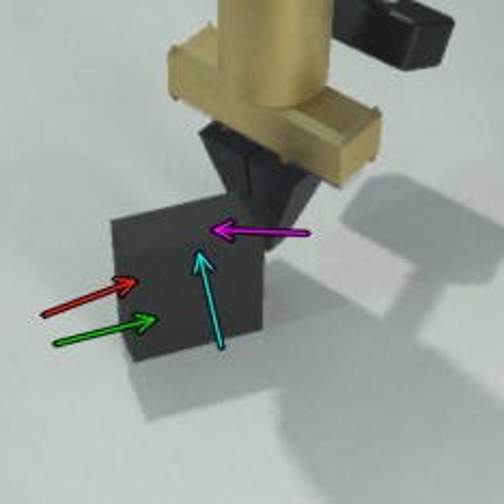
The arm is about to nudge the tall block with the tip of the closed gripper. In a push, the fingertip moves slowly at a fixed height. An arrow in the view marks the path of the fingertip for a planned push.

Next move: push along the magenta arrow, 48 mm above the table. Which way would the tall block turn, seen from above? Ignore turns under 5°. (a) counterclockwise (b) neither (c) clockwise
a
